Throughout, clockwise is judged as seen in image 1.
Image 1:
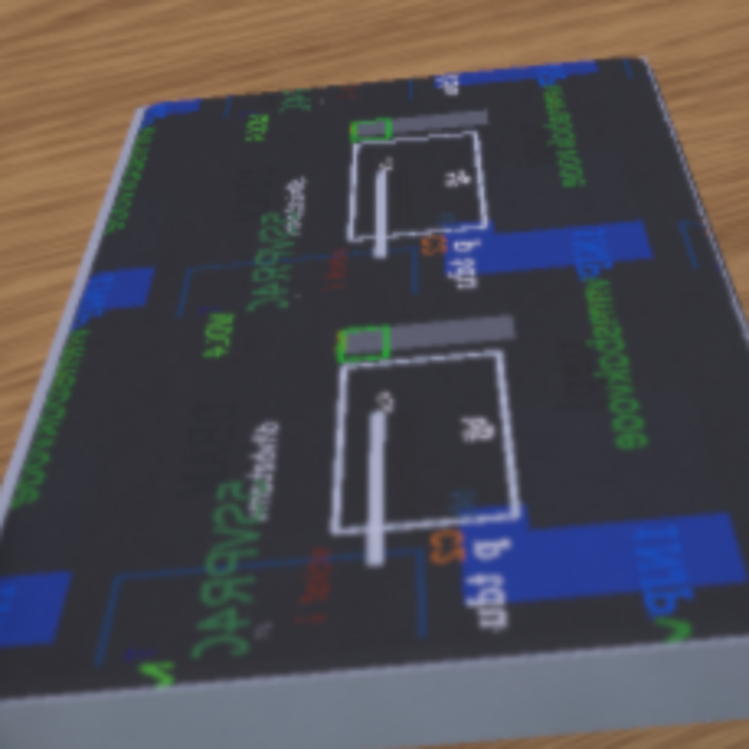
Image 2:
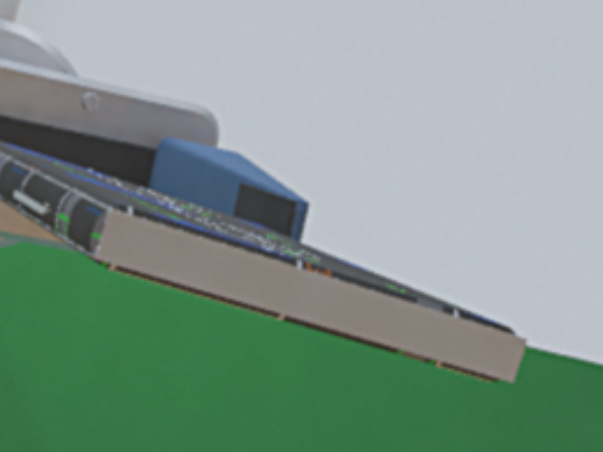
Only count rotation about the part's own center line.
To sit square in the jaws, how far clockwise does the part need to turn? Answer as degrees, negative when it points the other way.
6
